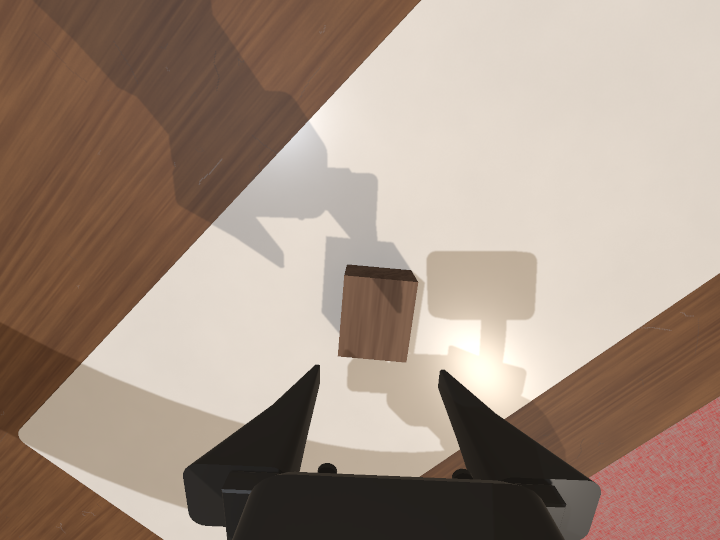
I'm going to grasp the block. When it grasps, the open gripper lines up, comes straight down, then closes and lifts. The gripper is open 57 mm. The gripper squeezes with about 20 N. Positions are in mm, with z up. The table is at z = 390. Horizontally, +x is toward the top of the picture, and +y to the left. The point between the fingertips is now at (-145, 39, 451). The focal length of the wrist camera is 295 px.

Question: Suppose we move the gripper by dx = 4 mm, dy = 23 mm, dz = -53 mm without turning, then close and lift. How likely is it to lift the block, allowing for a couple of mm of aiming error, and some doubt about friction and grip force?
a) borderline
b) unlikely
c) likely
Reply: b

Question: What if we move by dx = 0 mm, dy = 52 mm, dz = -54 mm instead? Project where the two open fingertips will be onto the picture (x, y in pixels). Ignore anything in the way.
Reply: (253, 324) and (339, 327)

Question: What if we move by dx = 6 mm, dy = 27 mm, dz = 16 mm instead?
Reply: (250, 383) and (384, 388)
